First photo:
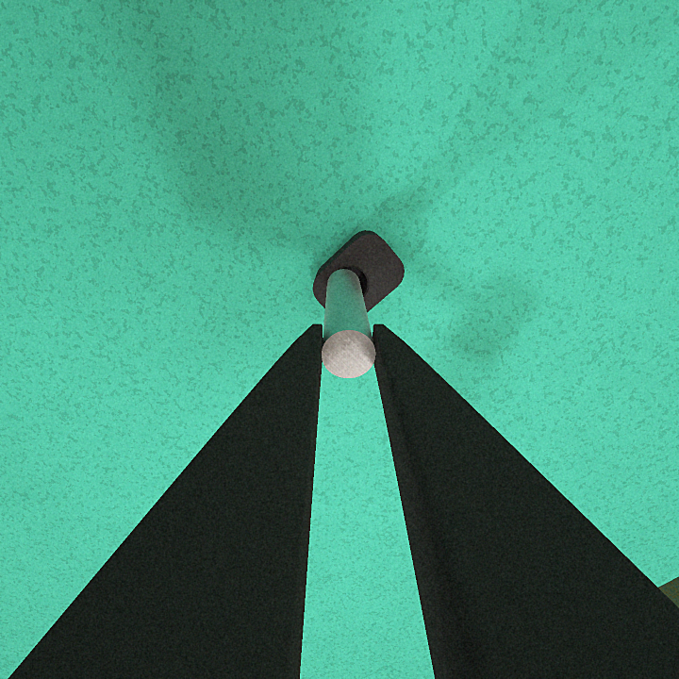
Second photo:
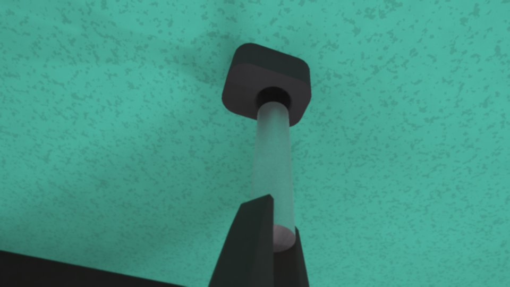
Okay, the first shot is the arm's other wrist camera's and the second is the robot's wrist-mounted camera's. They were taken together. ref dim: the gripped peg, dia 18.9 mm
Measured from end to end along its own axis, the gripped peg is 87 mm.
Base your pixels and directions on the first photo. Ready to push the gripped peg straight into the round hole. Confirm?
Not yet. Tilt the gripped peg's rear end 3° up in the image, pivoting on its leading end. Shift the gripped peg 3.6 mm right and 1.5 mm down in the image. Then guide it straight in.
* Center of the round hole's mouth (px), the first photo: (349, 285)
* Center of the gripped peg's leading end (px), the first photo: (343, 285)
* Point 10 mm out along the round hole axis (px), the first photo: (349, 288)
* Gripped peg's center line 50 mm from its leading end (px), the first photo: (345, 316)
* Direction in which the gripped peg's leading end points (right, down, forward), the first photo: [0.00, -0.43, 0.90]
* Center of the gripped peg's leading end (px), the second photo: (273, 115)
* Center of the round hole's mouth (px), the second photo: (273, 102)
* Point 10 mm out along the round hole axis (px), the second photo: (272, 112)
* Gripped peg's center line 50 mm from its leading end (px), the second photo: (272, 172)
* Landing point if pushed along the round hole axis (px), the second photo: (273, 107)
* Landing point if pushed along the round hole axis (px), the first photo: (343, 282)
